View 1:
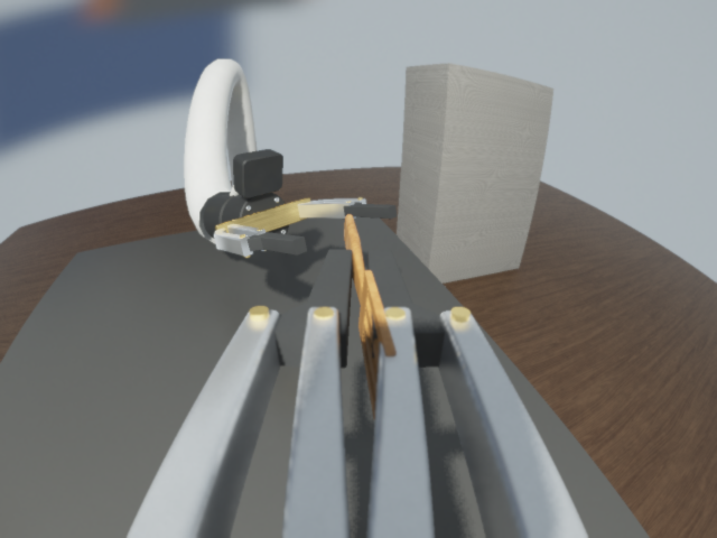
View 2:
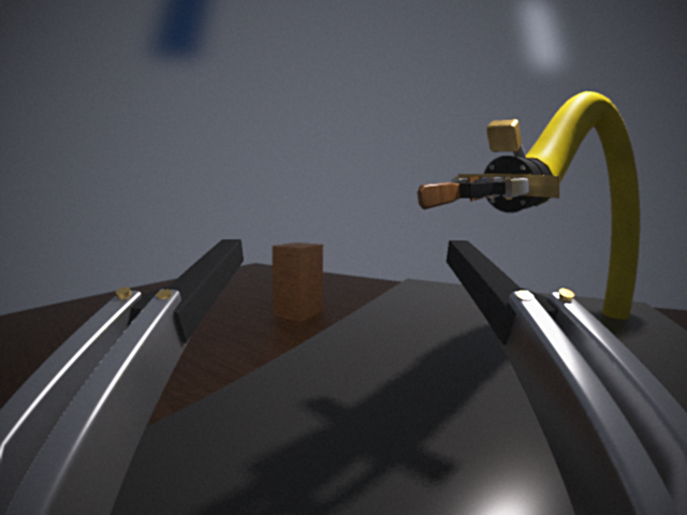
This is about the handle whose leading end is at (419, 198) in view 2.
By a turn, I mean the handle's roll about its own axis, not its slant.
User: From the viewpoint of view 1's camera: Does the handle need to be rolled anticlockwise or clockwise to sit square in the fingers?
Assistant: anticlockwise
